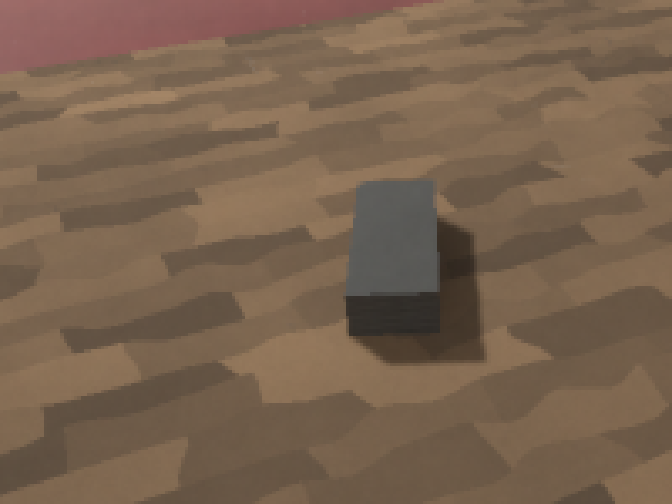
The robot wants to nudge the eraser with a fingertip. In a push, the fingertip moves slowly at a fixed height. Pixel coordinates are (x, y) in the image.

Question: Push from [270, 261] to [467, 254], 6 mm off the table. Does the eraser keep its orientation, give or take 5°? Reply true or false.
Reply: false
